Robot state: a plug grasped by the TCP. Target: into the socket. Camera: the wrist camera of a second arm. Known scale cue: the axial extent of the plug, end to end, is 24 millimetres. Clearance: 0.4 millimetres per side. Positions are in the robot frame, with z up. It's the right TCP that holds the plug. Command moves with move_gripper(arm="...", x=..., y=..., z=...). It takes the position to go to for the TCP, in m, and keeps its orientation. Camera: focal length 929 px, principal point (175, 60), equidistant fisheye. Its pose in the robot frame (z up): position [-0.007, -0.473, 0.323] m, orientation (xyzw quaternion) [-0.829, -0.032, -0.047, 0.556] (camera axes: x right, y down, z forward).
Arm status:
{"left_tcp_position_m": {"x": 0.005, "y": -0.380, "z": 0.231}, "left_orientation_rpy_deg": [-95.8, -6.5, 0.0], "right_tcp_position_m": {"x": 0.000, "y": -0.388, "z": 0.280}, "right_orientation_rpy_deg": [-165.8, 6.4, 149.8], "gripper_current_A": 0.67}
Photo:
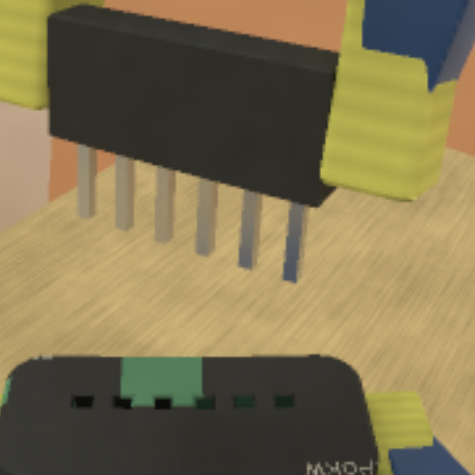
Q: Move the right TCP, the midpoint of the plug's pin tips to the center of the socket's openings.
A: move_gripper(arm="right", x=0.003, y=-0.385, z=0.254)

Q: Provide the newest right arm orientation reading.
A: [-165.8, 6.4, 149.8]
